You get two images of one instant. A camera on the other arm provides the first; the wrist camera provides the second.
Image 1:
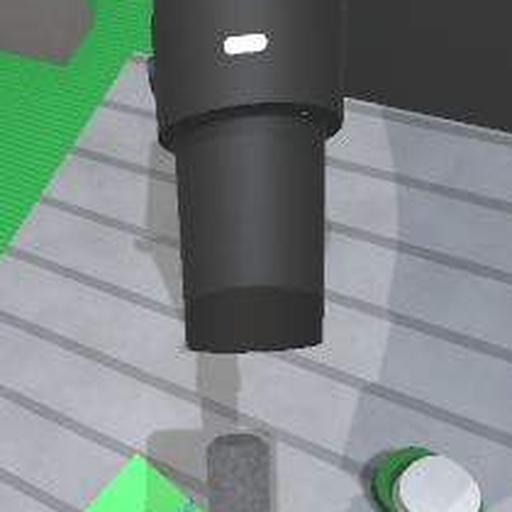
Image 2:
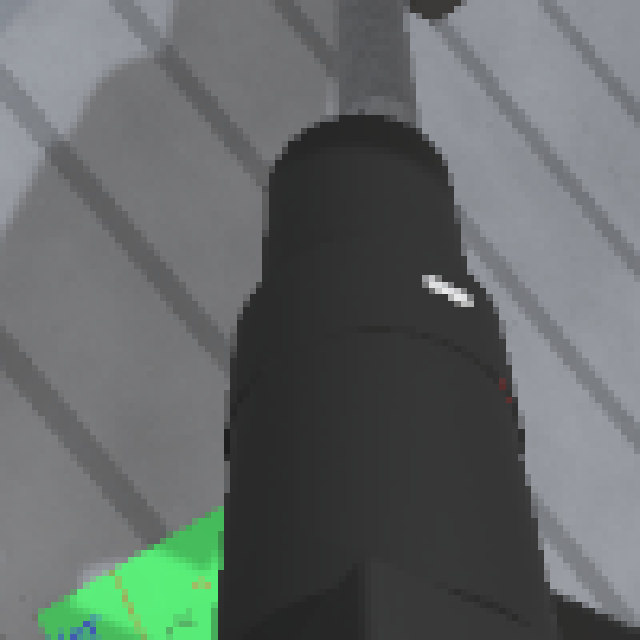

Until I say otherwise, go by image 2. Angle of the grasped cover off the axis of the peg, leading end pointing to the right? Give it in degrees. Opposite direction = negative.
-0.5

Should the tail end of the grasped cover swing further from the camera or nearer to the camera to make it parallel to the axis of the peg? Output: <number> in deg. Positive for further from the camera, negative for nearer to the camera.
0.0

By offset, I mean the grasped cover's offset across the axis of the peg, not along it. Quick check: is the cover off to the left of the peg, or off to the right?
It's off to the left.

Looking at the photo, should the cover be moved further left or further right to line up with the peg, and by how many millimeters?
Further right, 2.3 mm

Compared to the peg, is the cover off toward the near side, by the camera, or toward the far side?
Toward the near side, 1.1 mm.

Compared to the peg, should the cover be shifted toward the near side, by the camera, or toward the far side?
Toward the far side, 1.1 mm.
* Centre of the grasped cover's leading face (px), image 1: [253, 345]
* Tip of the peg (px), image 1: [237, 439]
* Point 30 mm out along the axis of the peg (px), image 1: [230, 208]
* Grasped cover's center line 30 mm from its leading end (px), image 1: [247, 88]
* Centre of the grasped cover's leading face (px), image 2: [359, 194]
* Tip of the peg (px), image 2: [379, 139]
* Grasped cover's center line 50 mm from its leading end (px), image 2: [382, 592]
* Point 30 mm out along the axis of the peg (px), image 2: [391, 304]
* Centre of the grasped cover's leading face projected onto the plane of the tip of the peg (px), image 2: [357, 132]
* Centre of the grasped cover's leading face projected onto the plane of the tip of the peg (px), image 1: [255, 438]
